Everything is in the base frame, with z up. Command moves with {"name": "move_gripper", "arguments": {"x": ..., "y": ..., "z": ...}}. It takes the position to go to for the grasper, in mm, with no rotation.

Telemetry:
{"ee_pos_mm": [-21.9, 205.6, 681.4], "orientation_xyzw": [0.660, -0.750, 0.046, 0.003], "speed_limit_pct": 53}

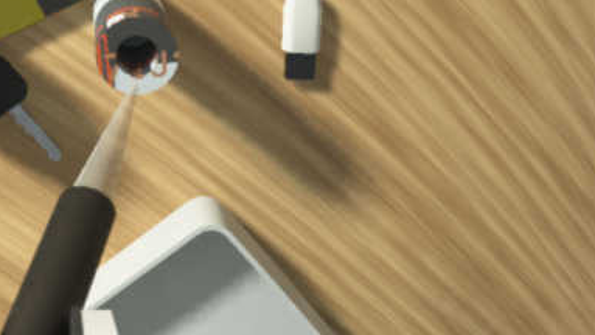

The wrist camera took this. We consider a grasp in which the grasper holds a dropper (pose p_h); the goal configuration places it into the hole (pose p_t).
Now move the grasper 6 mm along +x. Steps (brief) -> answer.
Now at [-21.9, 205.6, 681.4]
Move by [6.0, 0.0, 0.0]
x: -21.9 + 6.0 = -15.9
y: 205.6 + 0.0 = 205.6
z: 681.4 + 0.0 = 681.4
So: {"name": "move_gripper", "arguments": {"x": -15.9, "y": 205.6, "z": 681.4}}
